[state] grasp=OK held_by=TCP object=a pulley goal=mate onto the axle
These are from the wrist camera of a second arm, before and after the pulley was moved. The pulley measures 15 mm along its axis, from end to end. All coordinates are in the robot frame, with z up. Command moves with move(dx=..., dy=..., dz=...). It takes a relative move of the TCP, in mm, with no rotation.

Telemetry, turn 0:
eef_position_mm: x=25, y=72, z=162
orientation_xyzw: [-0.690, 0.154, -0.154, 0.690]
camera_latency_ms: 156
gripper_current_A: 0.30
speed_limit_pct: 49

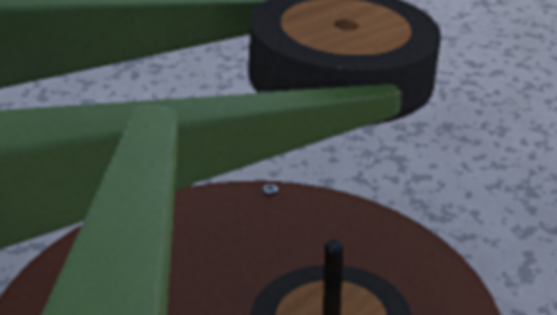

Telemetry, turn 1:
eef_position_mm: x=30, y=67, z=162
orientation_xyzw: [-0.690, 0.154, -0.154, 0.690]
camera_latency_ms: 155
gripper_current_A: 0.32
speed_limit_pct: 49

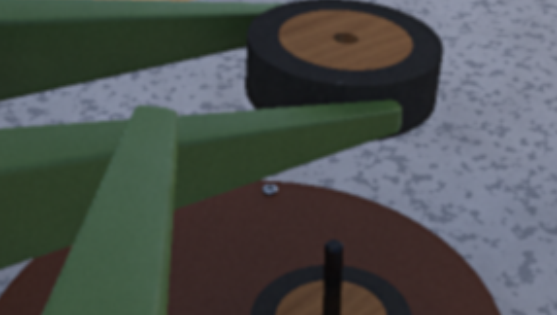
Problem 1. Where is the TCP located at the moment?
x=30, y=67, z=162
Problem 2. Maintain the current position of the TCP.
move(dx=0, dy=0, dz=0)
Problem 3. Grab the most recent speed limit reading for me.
49%
